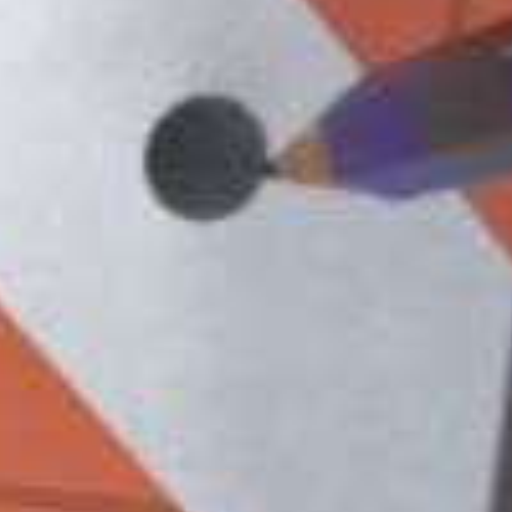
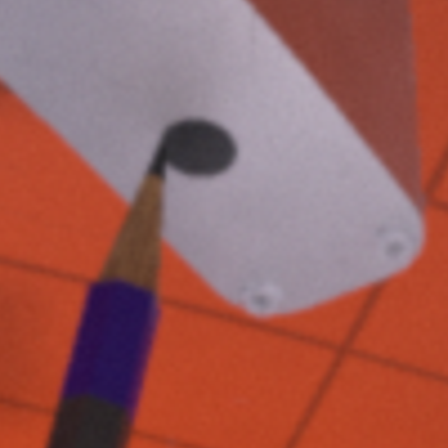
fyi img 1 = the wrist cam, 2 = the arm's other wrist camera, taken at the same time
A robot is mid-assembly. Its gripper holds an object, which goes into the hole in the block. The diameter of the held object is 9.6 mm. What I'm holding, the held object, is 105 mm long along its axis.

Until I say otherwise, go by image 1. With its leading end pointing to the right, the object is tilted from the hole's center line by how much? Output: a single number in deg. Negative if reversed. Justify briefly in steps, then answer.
Leading end at (267, 172)
30 mm back along its center line: (419, 124)
If it were straight, that would be at (378, 246)
The difference has a component of 47.0 px to the right
At about 14.06 px/mm, that's 47.0 / 14.06 = 3.3 mm
Its tail end leans asin(3.3 / 30) = 6° that way, so its leading end points to the left
=> -6
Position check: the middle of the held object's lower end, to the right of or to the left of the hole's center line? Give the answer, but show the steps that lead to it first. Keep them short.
Leading end at (267, 172), hole at (207, 158)
Gap along the axis ≈ 1.4 mm
Pushed straight in, it lands at (263, 169)
Its miss has a component of 56.1 px to the right
Scale that way ≈ 12.3 px/mm
Offset = 56.1 / 12.3 = 4.6 mm
=> right
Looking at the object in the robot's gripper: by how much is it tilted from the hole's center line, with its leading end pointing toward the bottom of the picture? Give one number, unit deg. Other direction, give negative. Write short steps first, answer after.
Leading end at (267, 172)
30 mm back along its center line: (419, 124)
If it were straight, that would be at (378, 246)
The difference has a component of 115.4 px toward the top of the picture
At about 14.56 px/mm, that's 115.4 / 14.56 = 7.9 mm
Its tail end leans asin(7.9 / 30) = 15° that way, so its leading end points toward the bottom of the picture
=> 15
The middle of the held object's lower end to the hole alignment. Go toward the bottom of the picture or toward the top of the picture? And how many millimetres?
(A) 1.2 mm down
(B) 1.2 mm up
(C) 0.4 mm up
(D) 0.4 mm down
B
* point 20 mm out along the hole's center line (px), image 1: (270, 203)
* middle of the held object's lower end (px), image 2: (162, 145)
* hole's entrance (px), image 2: (197, 148)
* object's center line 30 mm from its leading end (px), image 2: (112, 347)
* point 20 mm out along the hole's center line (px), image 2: (186, 256)
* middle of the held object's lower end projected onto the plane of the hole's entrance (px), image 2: (163, 138)
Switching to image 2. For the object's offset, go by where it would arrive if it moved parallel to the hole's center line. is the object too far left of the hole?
yes
